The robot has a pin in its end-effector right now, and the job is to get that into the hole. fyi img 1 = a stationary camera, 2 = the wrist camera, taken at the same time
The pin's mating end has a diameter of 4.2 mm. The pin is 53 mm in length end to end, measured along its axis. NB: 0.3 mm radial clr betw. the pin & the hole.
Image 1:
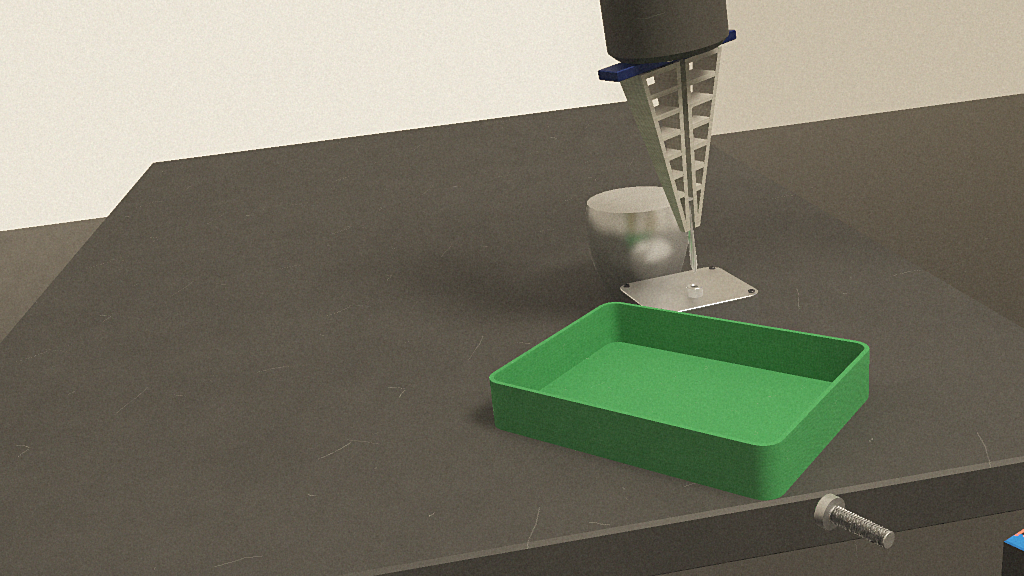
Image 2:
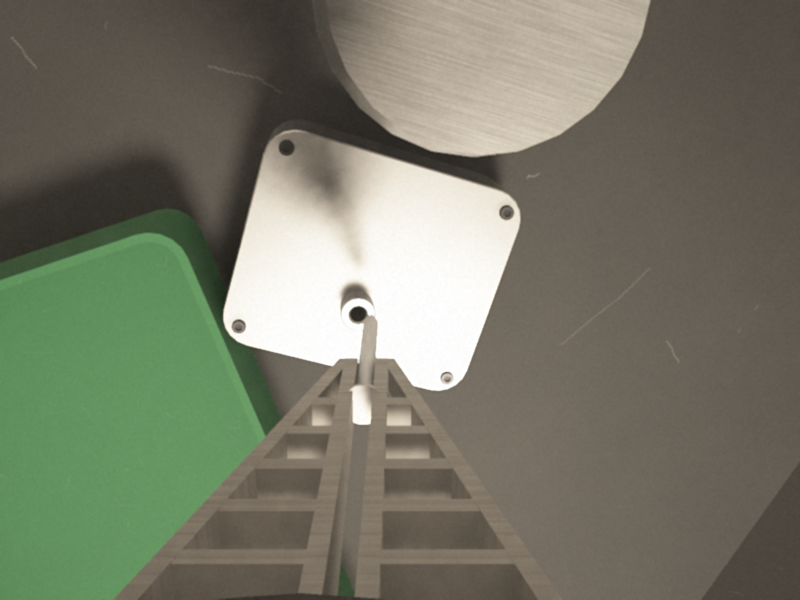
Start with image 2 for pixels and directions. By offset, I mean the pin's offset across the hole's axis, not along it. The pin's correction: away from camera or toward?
Away from the camera.
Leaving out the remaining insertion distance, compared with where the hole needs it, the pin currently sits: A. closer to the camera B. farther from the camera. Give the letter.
A
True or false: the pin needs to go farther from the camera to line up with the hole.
True
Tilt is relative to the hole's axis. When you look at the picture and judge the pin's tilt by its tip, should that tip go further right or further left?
The tip should go further left.
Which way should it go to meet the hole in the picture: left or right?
Left
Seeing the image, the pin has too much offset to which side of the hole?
The right
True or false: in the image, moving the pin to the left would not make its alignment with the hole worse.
True
